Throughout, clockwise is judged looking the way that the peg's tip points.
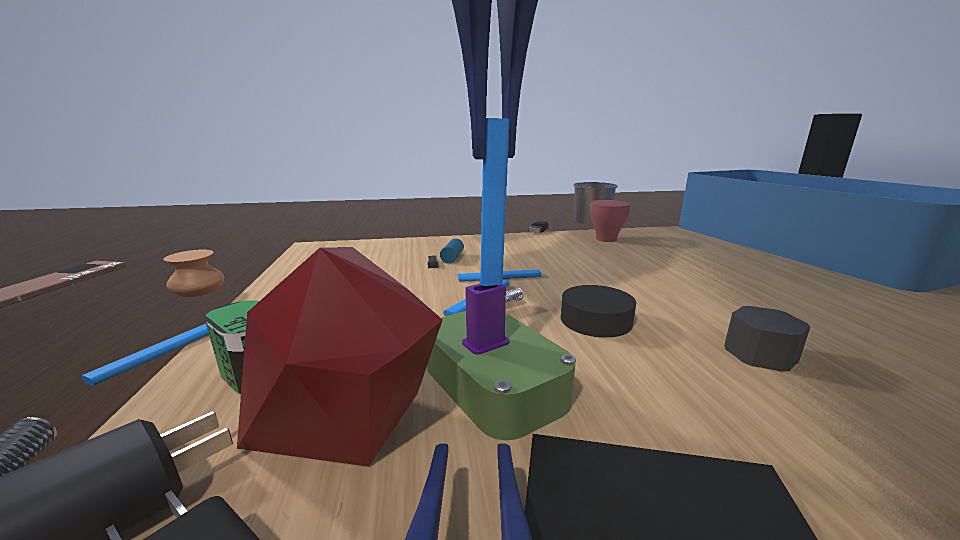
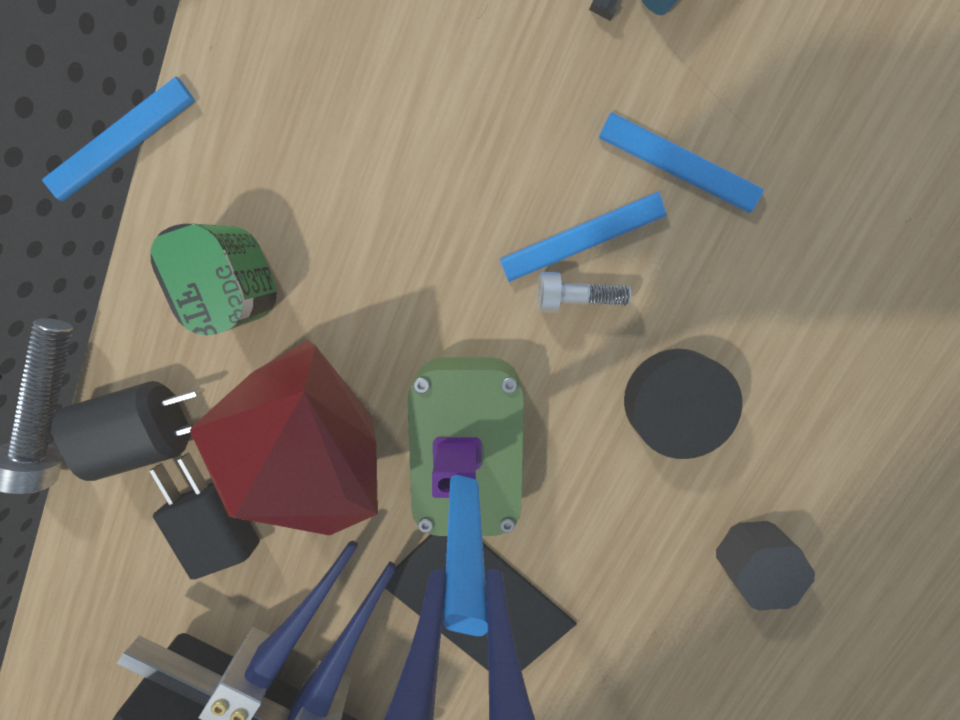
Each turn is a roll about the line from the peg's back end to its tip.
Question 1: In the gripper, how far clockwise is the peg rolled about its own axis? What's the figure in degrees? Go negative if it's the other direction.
16
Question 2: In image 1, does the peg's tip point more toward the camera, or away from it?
away
